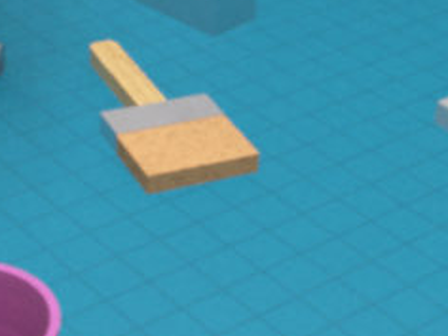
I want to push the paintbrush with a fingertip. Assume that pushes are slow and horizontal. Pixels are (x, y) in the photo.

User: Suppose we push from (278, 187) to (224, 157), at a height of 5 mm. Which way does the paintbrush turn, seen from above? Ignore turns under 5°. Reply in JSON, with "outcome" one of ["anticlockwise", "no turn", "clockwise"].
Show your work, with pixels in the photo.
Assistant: In the photo, it goes mostly left.
The center of mass is at (160, 121).
The push's line passes through the center of mass.
Pushing left, through the center of mass, slides it with almost no turn.
Answer: {"outcome": "no turn"}
